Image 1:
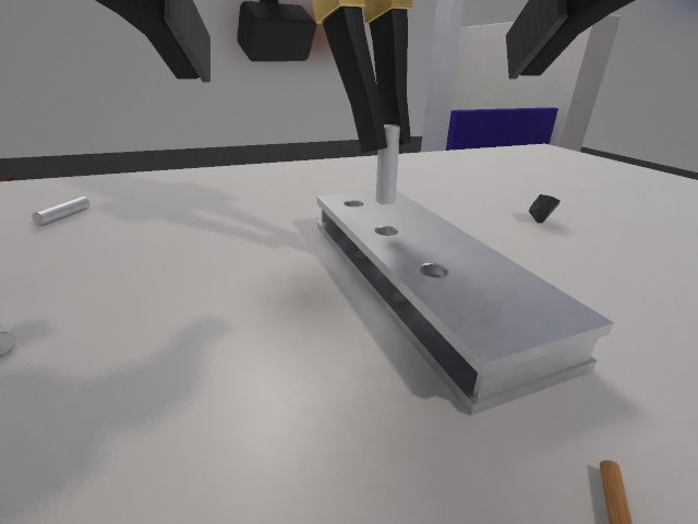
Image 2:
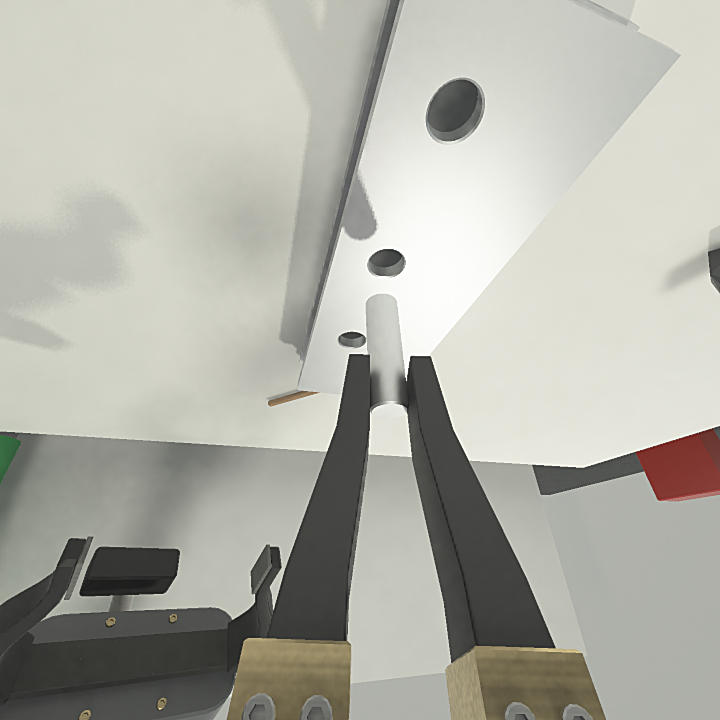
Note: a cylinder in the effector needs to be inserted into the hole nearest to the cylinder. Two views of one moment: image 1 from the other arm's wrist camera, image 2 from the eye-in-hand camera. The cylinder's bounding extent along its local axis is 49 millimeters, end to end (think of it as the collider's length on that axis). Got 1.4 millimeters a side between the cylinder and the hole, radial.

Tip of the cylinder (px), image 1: (385, 202)
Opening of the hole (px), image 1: (386, 230)
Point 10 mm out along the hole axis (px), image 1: (387, 217)
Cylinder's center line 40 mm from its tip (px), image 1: (388, 140)
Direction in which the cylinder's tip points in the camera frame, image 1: [0.00, 0.89, 0.46]
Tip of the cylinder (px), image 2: (381, 303)
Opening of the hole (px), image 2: (386, 264)
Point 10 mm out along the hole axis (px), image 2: (388, 280)
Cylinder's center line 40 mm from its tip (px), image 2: (387, 389)
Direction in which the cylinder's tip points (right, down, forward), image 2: [-0.02, -0.84, 0.55]
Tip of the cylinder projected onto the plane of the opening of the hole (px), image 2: (378, 266)
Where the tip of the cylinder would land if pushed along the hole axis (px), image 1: (383, 232)
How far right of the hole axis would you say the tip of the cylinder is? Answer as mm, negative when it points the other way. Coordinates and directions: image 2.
-4
